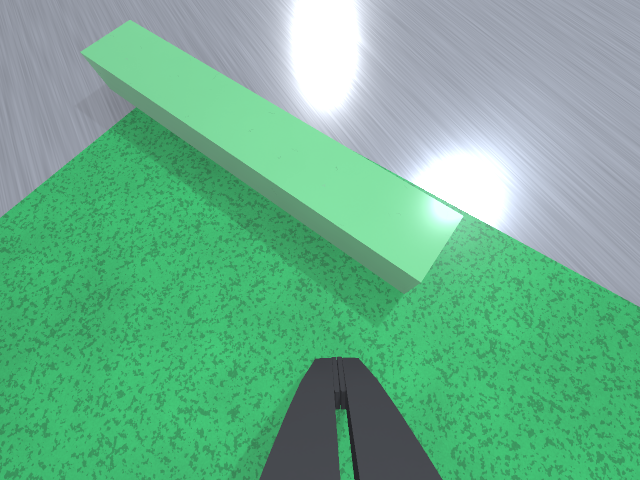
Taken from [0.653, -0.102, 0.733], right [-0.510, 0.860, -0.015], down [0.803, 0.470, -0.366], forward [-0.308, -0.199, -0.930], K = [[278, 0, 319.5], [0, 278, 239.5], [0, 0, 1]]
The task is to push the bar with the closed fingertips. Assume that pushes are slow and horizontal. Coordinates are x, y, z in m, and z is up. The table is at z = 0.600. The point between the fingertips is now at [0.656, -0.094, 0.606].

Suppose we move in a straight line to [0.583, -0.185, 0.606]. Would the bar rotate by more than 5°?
Yes

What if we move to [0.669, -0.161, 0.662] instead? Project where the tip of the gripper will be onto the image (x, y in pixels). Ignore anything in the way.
[102, 281]

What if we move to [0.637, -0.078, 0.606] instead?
[391, 345]
